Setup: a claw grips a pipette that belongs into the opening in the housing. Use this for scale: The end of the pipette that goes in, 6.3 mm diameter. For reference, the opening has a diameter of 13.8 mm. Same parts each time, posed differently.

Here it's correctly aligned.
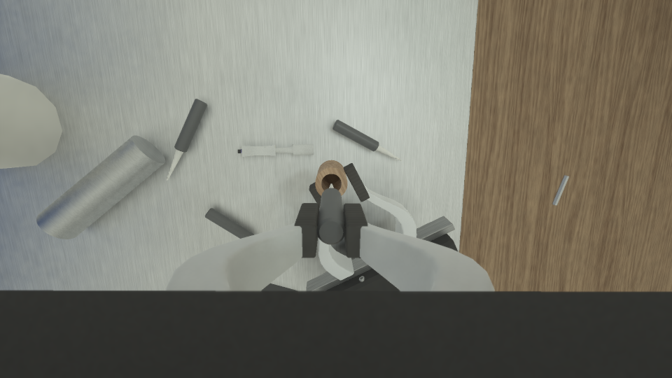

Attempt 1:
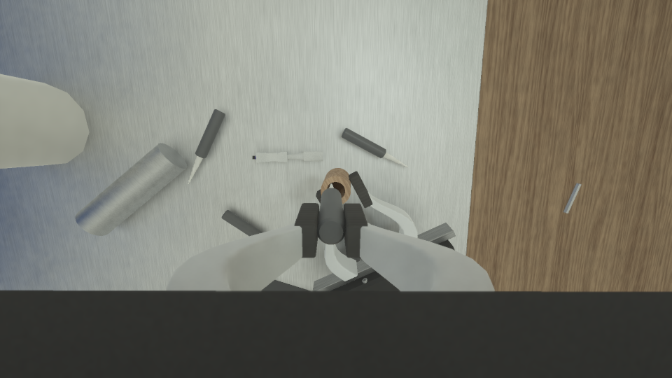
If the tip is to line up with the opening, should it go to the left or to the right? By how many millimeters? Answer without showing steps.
2.2 mm right

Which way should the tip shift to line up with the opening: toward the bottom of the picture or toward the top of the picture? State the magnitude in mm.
8.3 mm down

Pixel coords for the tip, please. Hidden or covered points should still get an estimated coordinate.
(331, 184)
